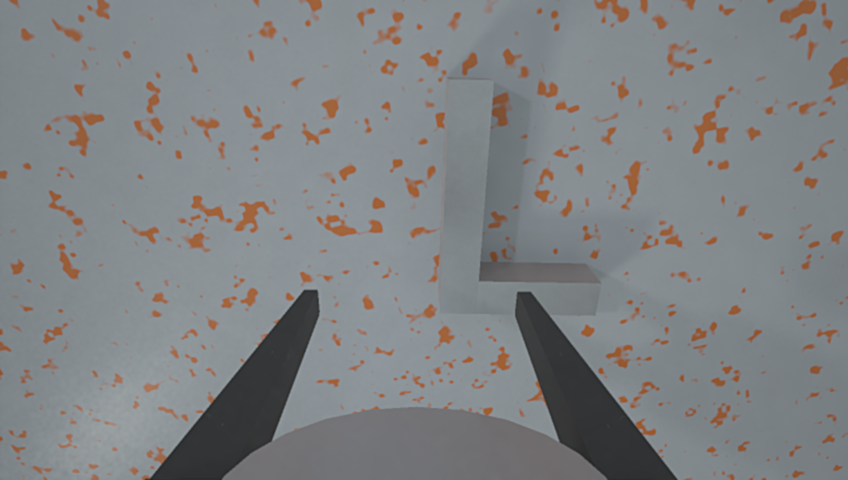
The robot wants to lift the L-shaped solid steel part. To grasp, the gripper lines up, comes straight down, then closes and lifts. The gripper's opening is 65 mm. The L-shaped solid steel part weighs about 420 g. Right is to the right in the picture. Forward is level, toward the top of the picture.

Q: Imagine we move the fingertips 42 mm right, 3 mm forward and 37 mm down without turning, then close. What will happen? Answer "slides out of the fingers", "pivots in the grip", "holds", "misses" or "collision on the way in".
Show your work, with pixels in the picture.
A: Open fingertips: (442, 248) and (602, 250)
Their height above the table: 30 mm
Way in: clear.
Between the pads: nothing. They close 9 mm short of it.
Answer: misses
